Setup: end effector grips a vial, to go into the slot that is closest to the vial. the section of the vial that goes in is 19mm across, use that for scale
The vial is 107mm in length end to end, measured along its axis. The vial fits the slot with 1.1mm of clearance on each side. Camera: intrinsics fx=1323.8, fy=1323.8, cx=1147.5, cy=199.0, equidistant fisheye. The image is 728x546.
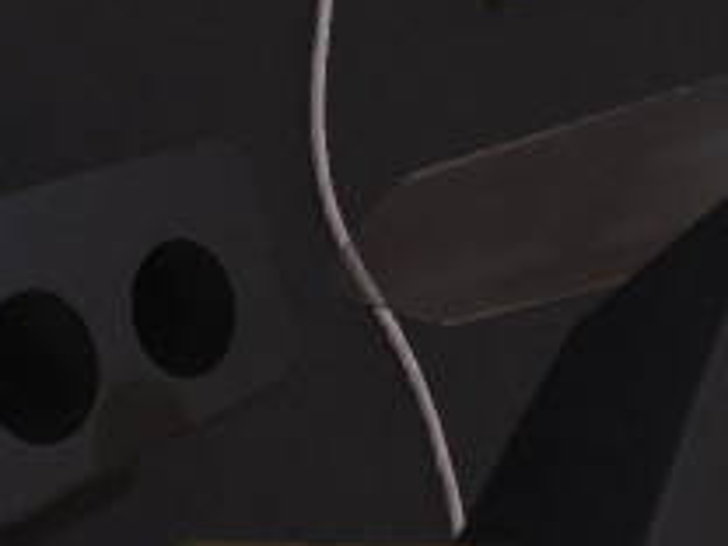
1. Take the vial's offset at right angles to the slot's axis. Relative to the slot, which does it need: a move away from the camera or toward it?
away
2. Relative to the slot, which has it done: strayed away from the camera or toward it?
toward
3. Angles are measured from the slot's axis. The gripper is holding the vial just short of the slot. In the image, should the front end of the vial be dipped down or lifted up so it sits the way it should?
up
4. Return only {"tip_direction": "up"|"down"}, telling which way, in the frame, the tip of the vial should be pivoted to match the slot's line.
{"tip_direction": "up"}
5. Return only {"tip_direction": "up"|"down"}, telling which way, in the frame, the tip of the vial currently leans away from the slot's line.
{"tip_direction": "down"}
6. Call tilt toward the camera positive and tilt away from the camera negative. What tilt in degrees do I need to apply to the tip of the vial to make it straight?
-5°
